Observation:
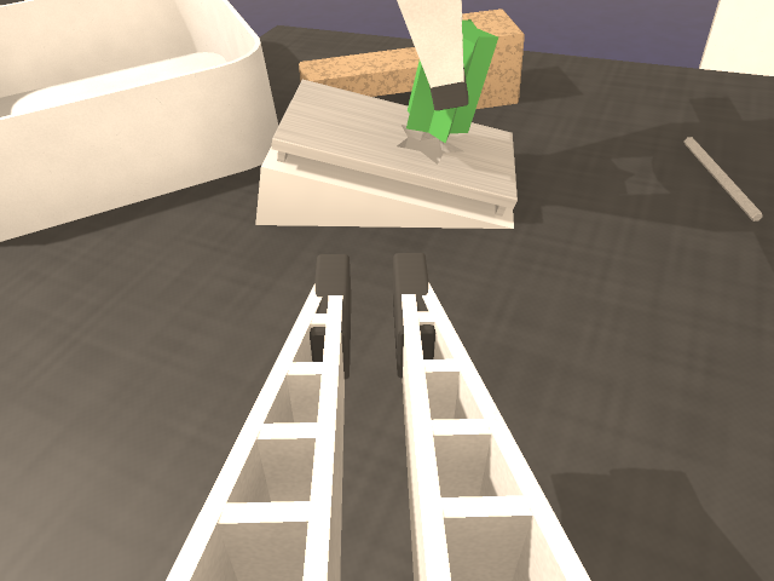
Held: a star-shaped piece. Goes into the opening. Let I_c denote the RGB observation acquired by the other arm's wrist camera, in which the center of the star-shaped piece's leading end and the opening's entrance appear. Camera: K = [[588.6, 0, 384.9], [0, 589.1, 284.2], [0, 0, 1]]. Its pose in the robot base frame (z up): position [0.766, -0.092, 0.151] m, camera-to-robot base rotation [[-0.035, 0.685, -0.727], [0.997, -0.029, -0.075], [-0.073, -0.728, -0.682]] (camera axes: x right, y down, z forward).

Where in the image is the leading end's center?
(434, 125)
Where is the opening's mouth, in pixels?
(428, 142)
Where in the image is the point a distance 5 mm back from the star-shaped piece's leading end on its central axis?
(437, 114)
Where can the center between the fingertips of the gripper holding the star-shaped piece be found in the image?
(451, 83)
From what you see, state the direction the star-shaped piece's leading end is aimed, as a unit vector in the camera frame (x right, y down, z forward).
[-0.20, 0.73, 0.65]
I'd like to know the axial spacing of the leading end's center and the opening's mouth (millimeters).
8.4
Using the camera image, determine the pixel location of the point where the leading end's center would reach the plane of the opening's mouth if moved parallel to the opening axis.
(429, 142)
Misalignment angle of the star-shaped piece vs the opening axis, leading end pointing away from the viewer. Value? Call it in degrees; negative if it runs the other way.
-3
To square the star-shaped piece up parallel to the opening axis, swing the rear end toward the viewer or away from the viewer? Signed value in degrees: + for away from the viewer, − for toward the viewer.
-3
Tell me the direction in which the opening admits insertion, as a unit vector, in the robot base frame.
[-0.02, -0.28, -0.96]
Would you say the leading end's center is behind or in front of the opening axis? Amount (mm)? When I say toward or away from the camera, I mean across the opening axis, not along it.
0.1 mm in front
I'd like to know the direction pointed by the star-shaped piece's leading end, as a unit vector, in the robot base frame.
[0.04, -0.27, -0.96]
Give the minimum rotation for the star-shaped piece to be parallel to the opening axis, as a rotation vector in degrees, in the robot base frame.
[-1, 3, -1]
